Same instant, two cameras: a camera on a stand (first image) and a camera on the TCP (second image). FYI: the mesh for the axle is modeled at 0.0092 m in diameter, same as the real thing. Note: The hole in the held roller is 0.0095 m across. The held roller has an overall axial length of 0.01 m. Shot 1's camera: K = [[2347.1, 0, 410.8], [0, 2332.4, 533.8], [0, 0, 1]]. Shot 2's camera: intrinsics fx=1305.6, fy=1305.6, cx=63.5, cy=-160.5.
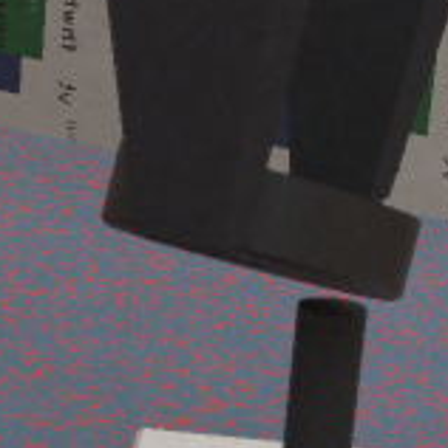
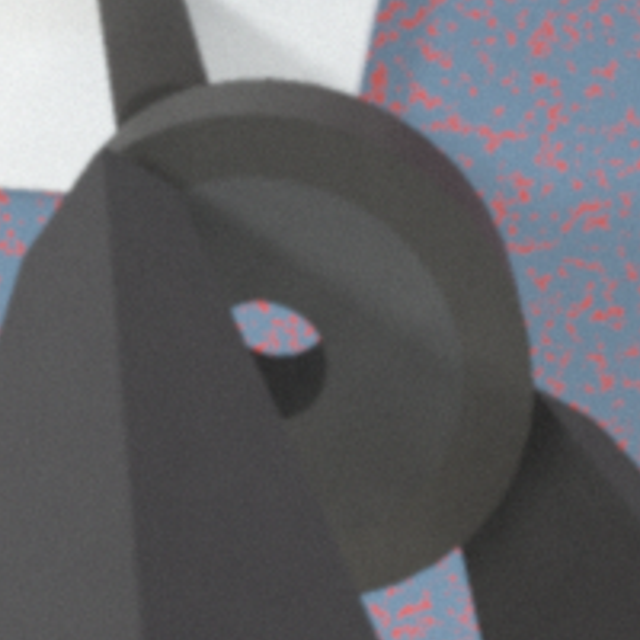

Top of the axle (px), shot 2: (168, 131)
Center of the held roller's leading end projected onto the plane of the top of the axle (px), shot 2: (259, 249)
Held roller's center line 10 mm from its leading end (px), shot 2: (265, 359)
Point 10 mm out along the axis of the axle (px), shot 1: (340, 232)
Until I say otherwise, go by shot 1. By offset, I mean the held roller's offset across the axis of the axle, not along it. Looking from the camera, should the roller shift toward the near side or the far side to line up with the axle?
Far side
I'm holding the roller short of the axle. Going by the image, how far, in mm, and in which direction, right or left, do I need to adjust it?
11.0 mm, right
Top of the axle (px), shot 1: (332, 306)
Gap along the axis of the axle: 7.2 mm
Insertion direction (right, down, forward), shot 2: [-0.04, -0.30, 0.95]
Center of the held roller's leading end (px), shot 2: (275, 300)
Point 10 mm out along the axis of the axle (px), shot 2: (183, 195)
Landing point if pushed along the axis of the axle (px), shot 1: (245, 318)
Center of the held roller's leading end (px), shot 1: (250, 263)
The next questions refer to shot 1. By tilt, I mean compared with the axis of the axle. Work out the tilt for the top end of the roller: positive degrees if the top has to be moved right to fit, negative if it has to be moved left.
-9°
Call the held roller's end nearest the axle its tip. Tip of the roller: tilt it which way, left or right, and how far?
9° to the right
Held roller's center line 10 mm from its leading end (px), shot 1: (270, 186)
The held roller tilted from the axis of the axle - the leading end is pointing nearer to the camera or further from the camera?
Nearer
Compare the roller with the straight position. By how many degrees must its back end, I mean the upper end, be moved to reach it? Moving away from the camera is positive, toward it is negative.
-17°
